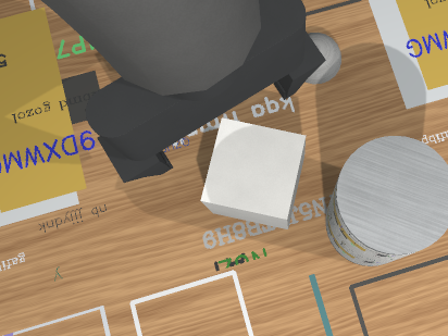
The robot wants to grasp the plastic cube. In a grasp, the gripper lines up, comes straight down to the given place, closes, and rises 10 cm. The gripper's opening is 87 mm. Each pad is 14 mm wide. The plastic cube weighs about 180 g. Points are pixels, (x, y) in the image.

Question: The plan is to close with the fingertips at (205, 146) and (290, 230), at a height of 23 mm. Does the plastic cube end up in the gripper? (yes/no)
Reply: yes
